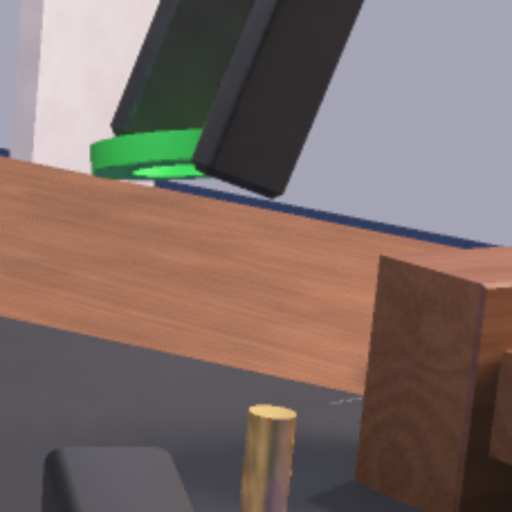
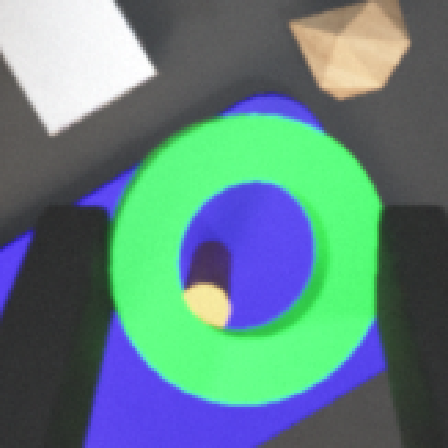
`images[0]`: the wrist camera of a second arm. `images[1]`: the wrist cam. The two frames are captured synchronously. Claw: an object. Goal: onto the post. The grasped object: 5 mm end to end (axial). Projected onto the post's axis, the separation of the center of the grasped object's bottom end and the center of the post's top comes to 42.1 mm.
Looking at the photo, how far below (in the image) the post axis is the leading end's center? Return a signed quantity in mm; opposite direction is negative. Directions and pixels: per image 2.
-17.6
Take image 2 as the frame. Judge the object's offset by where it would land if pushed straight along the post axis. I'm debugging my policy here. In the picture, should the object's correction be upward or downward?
Downward
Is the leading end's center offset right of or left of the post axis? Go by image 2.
right
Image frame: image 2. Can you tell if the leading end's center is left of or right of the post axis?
right
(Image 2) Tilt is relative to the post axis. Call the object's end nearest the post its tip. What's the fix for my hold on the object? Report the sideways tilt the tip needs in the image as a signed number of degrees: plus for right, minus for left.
16°
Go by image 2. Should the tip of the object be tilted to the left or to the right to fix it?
The tip should be tilted to the right.
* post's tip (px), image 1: (272, 412)
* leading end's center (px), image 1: (186, 170)
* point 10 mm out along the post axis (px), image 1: (278, 357)
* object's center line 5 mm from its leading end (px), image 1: (185, 141)
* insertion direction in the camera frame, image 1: [-0.05, 0.98, 0.21]
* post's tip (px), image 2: (204, 309)
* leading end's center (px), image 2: (243, 252)
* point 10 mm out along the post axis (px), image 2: (201, 326)
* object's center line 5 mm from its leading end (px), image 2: (255, 259)
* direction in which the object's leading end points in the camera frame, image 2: [-0.28, -0.03, 0.96]
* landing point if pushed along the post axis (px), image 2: (243, 201)
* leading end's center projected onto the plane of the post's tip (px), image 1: (165, 402)
